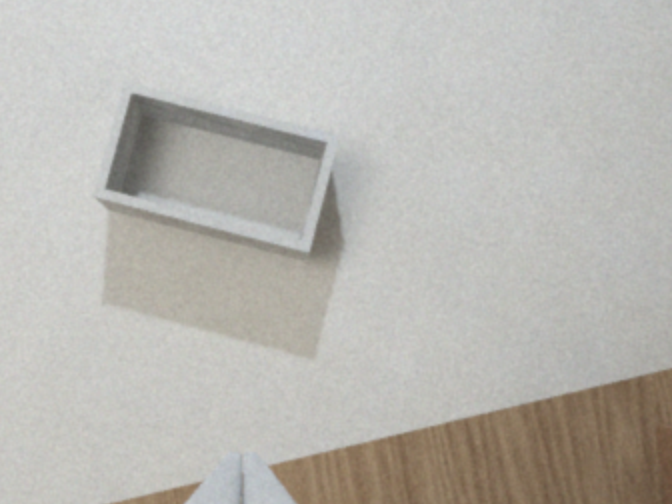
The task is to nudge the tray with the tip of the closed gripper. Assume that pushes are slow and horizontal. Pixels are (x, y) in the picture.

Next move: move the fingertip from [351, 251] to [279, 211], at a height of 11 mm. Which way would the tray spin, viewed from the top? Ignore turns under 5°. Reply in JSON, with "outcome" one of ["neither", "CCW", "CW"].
{"outcome": "neither"}
